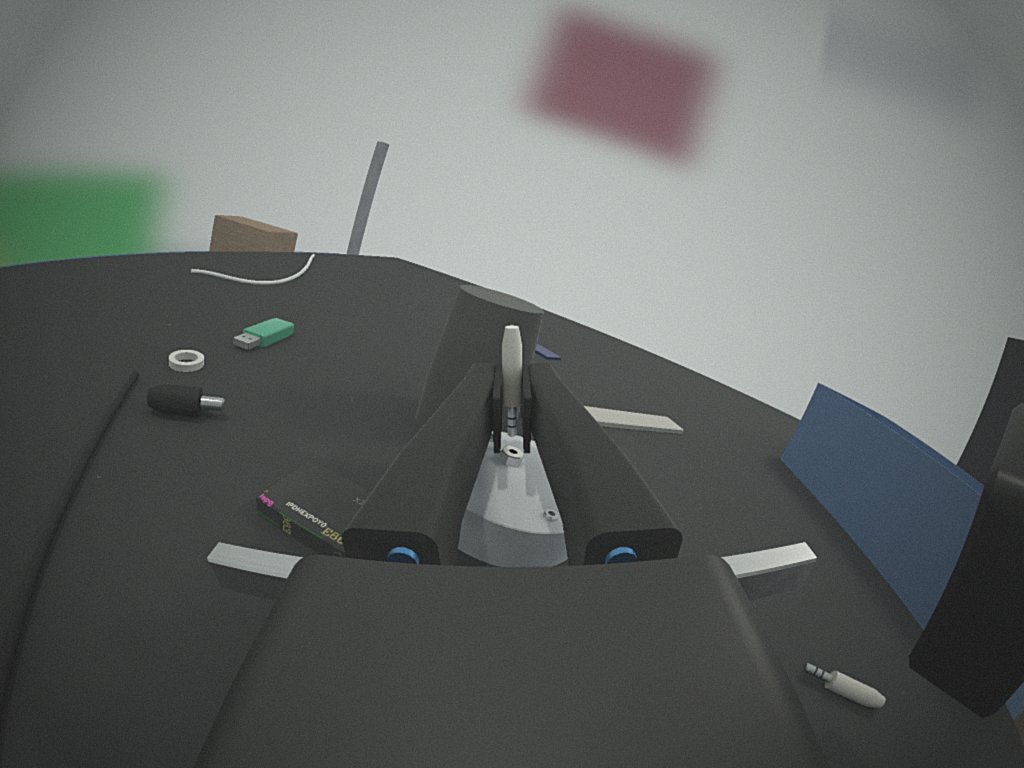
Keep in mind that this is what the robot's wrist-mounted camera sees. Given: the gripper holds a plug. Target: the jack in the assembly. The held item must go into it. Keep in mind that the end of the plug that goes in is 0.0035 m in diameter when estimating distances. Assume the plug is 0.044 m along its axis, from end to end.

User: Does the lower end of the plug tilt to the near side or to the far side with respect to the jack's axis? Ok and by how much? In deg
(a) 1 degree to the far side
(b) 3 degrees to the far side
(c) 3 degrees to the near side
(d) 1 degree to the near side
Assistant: b

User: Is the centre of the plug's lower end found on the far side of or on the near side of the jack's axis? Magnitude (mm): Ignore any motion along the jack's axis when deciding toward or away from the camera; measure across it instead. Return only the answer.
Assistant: far side, 8.4 mm

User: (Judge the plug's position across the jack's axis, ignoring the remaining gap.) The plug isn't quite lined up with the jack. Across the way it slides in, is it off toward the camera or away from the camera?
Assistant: away

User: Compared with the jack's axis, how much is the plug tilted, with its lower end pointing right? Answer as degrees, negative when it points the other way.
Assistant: 17

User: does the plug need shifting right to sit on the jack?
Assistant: yes

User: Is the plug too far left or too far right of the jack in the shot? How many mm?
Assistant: Left, 2.5 mm
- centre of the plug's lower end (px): (512, 435)
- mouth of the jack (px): (513, 451)
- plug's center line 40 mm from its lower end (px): (512, 337)
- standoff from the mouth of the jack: 2.2 mm
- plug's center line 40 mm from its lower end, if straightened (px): (544, 342)
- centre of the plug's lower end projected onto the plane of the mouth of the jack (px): (510, 440)
